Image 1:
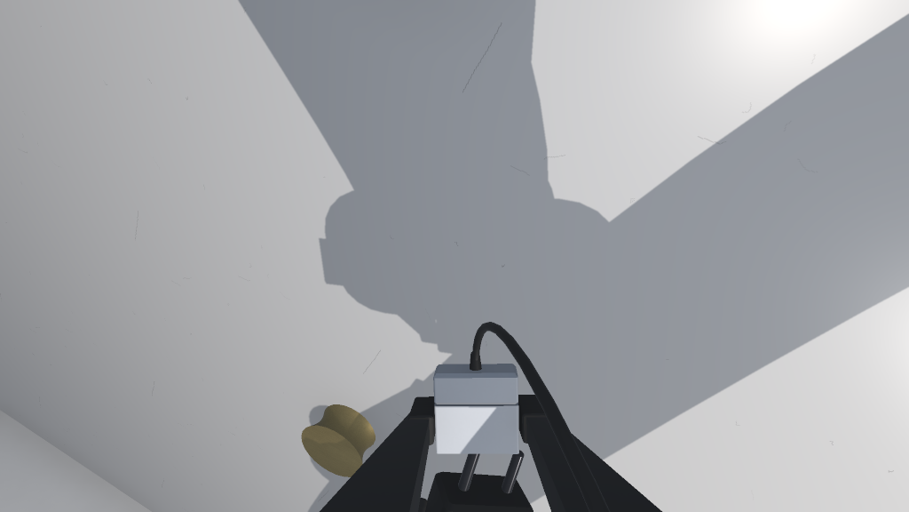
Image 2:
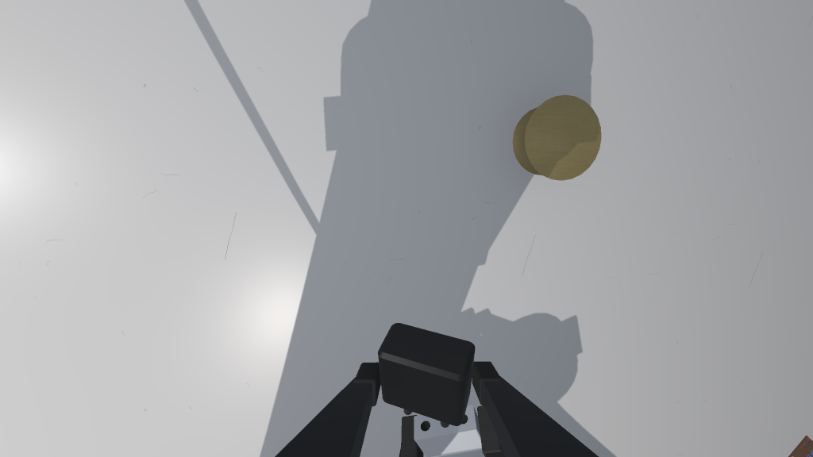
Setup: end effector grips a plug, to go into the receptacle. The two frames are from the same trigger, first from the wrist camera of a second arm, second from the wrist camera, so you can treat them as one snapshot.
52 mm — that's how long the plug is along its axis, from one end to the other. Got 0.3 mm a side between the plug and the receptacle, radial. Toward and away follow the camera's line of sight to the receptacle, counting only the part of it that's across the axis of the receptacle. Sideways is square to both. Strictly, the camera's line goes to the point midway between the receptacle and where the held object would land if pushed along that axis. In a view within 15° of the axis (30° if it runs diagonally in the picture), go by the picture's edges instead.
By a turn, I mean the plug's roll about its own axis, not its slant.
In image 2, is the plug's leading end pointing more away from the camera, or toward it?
Away
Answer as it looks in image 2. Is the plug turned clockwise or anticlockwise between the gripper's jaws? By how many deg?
Clockwise, 20°
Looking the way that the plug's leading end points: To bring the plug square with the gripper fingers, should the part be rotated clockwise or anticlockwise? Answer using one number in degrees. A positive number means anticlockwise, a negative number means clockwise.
+20
